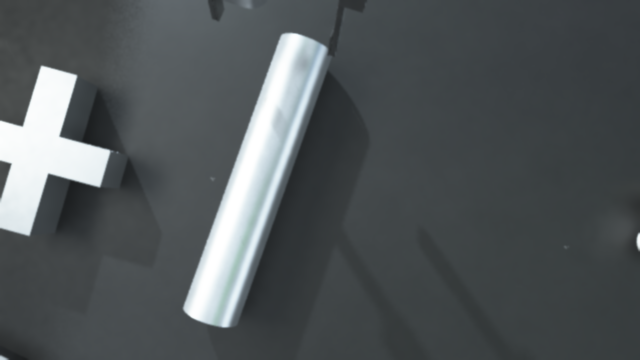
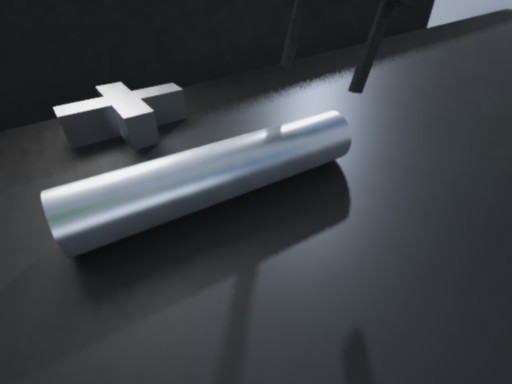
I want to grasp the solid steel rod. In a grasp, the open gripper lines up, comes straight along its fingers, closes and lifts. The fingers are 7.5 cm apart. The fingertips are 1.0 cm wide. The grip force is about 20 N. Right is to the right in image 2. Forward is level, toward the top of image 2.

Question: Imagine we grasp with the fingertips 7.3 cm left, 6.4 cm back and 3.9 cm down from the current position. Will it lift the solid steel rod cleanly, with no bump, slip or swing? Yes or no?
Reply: No
